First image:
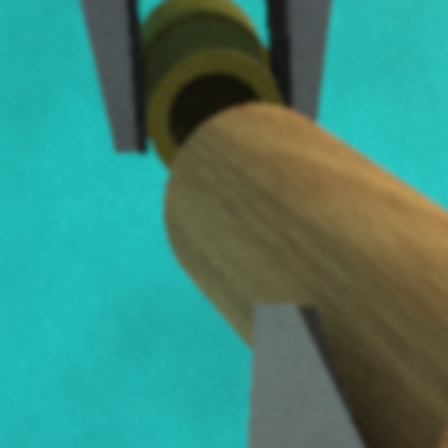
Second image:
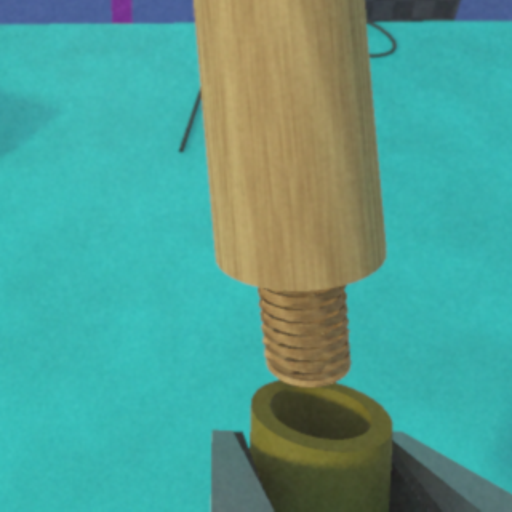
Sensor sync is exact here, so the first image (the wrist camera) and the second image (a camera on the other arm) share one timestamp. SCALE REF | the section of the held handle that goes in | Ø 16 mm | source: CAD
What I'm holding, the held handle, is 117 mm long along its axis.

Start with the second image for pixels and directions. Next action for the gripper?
Tilt the held handle's back end 6.0° right and 9.6° to the far side, pivoting on its tip. Shift the held handle 2.4 mm right and 6.8 mm to the near side. Then slide it straight in.
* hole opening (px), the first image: (216, 121)
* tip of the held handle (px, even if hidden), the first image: (223, 173)
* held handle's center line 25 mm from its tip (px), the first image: (262, 208)
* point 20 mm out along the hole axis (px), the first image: (227, 160)
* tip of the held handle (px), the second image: (307, 363)
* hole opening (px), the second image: (319, 410)
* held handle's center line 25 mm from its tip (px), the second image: (296, 240)
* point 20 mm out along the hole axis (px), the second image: (324, 302)
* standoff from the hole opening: 5.3 mm
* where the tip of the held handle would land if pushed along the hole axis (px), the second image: (306, 390)
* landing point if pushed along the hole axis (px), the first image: (220, 162)
